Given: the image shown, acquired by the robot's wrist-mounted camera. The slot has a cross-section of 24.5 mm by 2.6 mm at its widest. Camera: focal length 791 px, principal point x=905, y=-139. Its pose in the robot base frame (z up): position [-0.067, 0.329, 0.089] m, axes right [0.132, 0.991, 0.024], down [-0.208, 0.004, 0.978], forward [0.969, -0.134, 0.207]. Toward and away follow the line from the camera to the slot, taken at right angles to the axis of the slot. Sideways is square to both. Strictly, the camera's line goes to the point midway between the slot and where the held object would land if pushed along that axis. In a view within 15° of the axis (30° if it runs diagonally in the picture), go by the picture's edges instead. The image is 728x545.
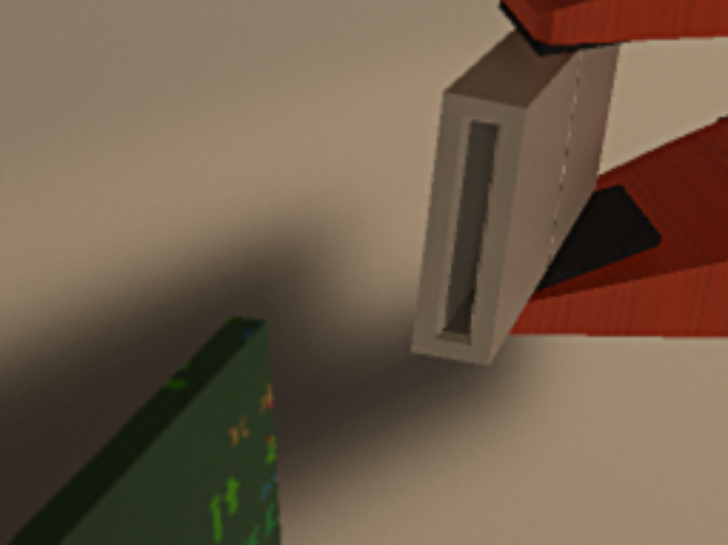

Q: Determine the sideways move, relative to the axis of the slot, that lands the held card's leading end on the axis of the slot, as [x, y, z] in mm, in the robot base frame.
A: [-0.1, -0.9, 3.3]
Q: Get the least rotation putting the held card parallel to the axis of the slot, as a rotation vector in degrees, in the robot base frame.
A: [-1, -4, -1]
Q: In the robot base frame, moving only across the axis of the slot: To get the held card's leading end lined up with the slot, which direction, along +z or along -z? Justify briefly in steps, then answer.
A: Move right ≈ 1.4 mm, along [0.11, 0.75, 0.65]
Move to the far side ≈ 3.1 mm, along [-0.09, -0.65, 0.76]
z: 1.4 × 0.65 + 3.1 × 0.76 = 3.3 mm
Answer: +z
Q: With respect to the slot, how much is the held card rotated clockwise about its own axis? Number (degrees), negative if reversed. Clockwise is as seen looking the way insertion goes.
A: -4
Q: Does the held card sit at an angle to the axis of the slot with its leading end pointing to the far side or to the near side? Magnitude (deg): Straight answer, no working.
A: near side, 4°
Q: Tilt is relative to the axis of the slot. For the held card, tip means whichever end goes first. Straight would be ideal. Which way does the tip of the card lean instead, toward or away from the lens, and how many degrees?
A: Toward the lens, 4°
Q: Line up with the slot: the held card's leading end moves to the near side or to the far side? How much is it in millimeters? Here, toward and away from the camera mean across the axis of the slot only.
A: far side, 3.1 mm
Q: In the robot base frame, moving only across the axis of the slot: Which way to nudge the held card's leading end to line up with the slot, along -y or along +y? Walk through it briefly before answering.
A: Move right ≈ 1.4 mm, along [0.11, 0.75, 0.65]
Move to the far side ≈ 3.1 mm, along [-0.09, -0.65, 0.76]
y: 1.4 × 0.75 + 3.1 × -0.65 = -1.0 mm
Answer: -y
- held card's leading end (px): x=262, y=460
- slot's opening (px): x=466, y=234
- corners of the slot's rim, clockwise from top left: x=467, y=122, x=495, y=127, x=465, y=339, x=439, y=335
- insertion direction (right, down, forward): [-0.01, -0.21, 0.98]
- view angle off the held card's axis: 60°
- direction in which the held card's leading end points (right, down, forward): [0.00, -0.28, 0.96]
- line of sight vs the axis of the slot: 44°
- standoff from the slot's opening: 26.3 mm
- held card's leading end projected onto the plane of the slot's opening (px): x=471, y=204
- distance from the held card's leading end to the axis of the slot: 3.4 mm
